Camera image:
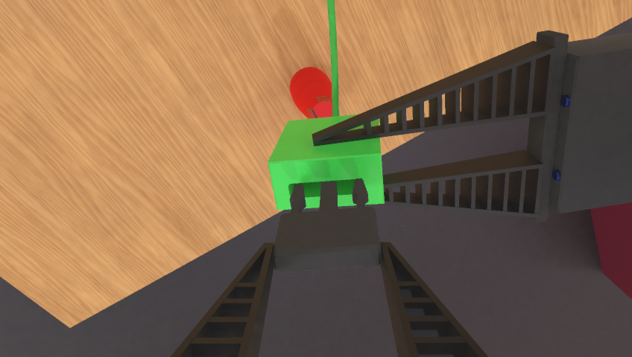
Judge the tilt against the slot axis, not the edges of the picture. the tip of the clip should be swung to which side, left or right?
right
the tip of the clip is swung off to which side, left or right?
left
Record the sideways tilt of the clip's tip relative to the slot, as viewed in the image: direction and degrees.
Left, 4°
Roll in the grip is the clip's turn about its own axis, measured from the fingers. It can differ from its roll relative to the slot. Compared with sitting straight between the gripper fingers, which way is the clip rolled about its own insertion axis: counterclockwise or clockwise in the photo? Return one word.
counterclockwise
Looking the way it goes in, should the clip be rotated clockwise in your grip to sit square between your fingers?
Yes
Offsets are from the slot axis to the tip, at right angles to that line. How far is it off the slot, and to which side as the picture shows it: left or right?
1.1 mm to the right
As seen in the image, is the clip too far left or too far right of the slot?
Too far right
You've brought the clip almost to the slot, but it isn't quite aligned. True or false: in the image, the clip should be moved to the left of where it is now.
True
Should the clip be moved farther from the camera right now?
Yes
